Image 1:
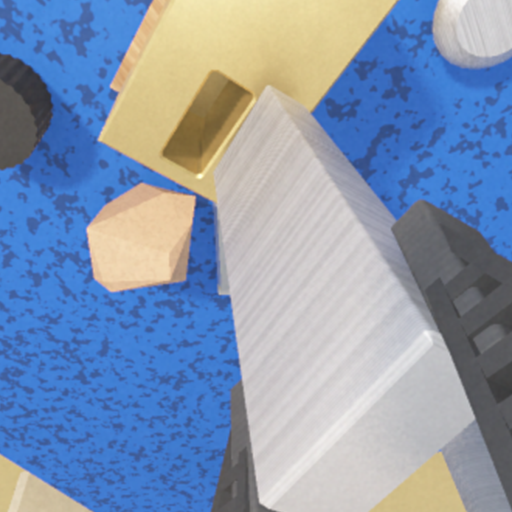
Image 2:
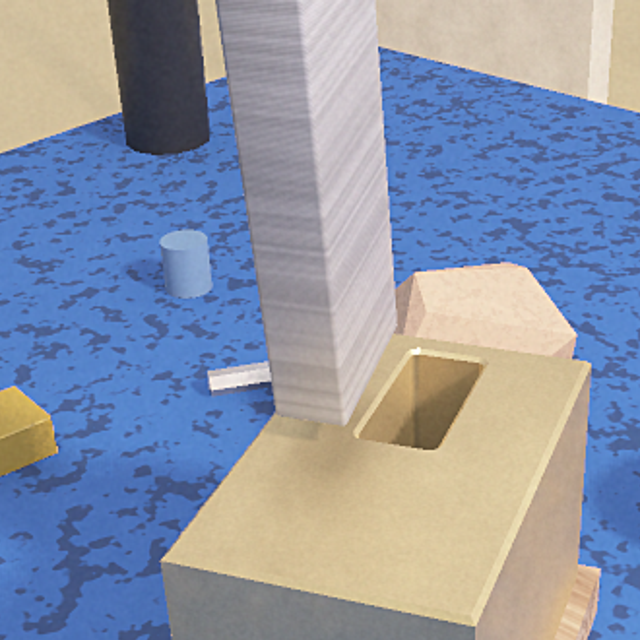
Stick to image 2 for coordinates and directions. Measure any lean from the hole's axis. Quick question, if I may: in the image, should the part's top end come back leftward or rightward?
It should come back 2° rightward.
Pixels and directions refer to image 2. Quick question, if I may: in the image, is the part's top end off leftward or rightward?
It is off 2° leftward.
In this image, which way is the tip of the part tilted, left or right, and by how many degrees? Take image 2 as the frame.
Right, 2 degrees
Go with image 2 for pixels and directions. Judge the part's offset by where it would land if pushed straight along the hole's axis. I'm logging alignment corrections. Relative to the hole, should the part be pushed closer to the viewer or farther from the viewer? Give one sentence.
It should be pushed farther from the viewer.
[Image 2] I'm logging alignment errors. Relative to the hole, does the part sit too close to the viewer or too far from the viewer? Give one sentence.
It sits too close to the viewer.
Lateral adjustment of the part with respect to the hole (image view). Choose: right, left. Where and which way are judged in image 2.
Right
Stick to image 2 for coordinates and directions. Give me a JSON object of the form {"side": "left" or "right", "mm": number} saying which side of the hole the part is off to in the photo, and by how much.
{"side": "left", "mm": 18.6}
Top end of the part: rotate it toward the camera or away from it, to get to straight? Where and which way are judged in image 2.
Away
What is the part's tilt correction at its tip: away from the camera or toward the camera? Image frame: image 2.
The tip needs 8° toward the camera.
